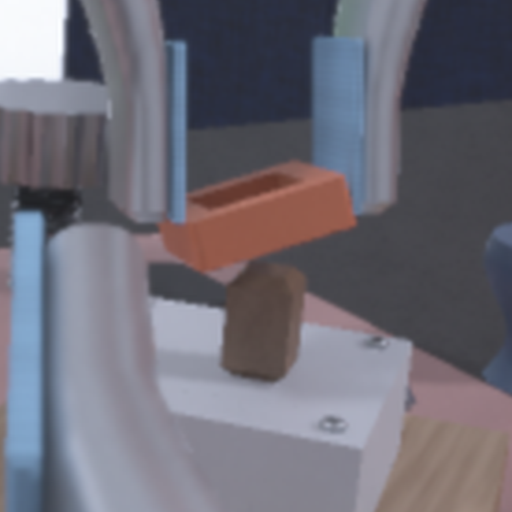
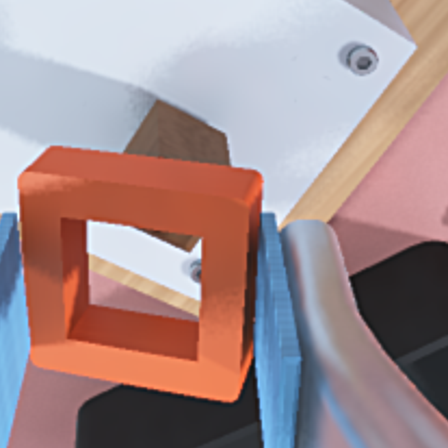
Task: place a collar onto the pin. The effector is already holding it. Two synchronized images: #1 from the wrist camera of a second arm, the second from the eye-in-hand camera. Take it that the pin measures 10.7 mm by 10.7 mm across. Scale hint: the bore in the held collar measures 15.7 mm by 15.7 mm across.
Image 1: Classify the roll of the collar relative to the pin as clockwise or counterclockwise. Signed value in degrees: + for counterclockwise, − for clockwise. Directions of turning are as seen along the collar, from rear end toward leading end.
30.9

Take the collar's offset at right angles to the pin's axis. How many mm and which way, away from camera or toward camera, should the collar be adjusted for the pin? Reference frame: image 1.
3 mm away from the camera.

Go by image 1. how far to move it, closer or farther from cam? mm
farther, 3 mm

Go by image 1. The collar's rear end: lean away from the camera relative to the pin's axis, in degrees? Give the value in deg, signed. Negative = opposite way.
3.0

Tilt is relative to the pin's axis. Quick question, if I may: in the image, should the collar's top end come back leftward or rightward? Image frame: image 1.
It should come back 19.3° rightward.

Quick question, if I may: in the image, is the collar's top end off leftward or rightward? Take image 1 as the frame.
It is off 19.3° leftward.

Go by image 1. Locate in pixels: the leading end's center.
(256, 238)

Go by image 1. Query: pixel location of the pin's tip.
(268, 268)

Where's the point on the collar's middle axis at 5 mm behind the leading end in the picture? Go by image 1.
(249, 208)

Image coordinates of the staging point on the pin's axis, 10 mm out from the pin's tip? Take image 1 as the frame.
(274, 209)

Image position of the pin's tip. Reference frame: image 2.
(175, 215)

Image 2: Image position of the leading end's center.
(151, 256)

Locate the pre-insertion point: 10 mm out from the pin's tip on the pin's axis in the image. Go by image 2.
(178, 267)

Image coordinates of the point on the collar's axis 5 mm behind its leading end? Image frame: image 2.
(138, 277)

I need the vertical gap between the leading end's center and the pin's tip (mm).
6 mm

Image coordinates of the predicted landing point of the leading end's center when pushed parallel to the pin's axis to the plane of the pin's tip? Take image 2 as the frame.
(150, 228)

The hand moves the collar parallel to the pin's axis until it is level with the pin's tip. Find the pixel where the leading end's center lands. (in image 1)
(253, 272)

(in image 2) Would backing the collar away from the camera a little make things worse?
Yes

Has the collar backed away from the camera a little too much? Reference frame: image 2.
Yes
